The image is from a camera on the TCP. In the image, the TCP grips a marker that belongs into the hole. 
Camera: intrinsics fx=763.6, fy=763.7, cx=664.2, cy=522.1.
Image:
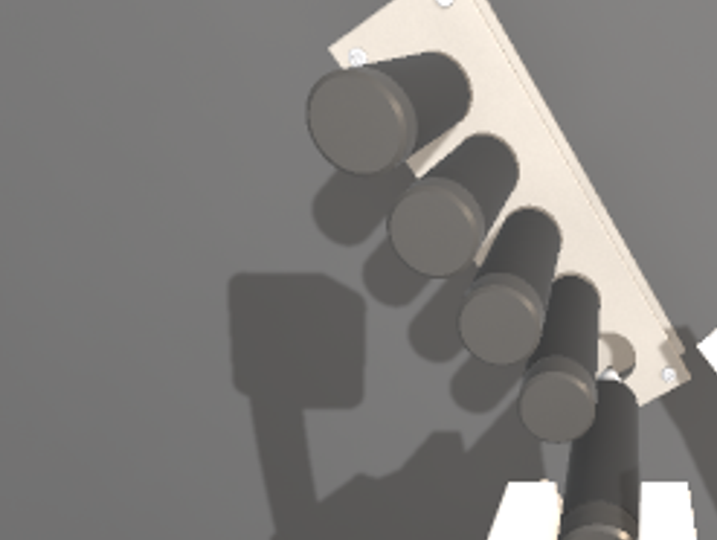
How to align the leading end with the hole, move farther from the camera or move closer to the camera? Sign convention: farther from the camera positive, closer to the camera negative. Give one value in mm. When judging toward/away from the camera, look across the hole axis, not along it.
-0.6
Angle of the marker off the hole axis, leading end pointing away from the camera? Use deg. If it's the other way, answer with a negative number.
-0.1
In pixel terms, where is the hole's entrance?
[608, 359]
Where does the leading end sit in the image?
[609, 368]
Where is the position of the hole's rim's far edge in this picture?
[608, 385]
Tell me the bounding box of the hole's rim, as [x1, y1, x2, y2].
[580, 332, 636, 384]
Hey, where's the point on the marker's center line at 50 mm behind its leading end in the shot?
[605, 443]
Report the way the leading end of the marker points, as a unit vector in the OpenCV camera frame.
[-0.04, -0.55, 0.83]
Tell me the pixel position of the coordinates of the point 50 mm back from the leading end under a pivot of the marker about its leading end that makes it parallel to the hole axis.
[608, 443]
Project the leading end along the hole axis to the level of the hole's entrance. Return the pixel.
[609, 361]
